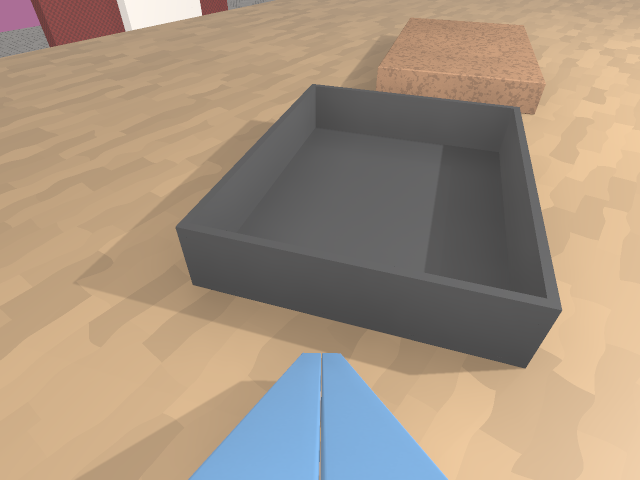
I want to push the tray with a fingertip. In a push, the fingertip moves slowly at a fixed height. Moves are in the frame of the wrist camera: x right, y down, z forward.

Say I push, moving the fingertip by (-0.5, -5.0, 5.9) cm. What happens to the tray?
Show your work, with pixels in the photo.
The push goes from (321, 377) to (310, 236).
In the photo, it goes mostly up.
The center of mass is at (383, 191).
The push's line passes left of the center of mass.
Pushing up, left of the center of mass, turns it clockwise.
Answer: It slides, and turns clockwise by about 10° (seen from above).

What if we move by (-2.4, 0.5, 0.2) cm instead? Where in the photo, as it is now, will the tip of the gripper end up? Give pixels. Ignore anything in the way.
(253, 388)

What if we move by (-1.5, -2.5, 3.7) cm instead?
(286, 291)

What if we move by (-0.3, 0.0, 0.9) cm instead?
(312, 368)
